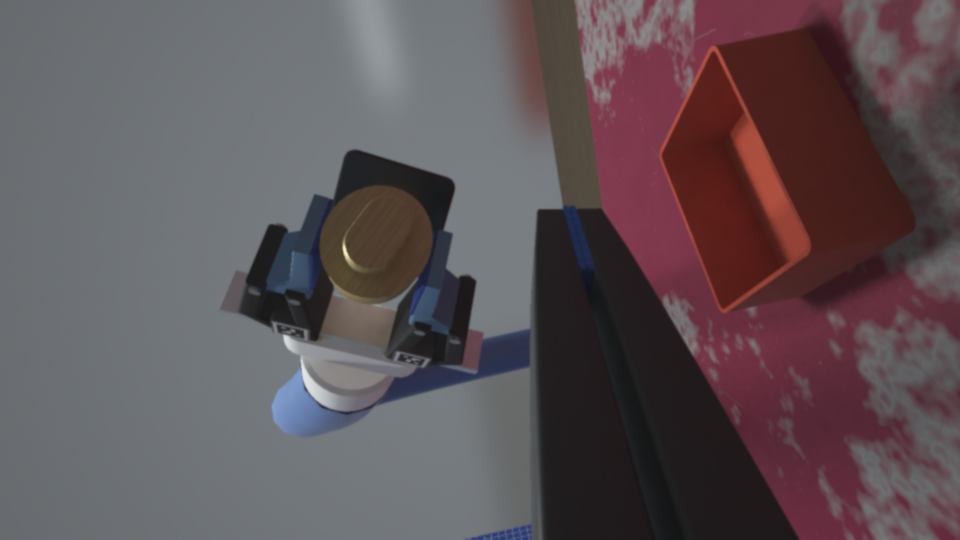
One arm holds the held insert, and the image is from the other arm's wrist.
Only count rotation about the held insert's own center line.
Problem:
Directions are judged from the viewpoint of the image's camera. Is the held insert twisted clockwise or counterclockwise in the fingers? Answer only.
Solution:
Clockwise
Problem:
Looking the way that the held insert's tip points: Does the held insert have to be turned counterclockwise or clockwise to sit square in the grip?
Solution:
Clockwise
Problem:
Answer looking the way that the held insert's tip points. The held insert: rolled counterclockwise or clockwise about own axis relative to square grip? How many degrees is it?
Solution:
Counterclockwise, 20 degrees
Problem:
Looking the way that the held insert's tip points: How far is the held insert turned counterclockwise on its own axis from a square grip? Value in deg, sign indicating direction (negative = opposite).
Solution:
+20
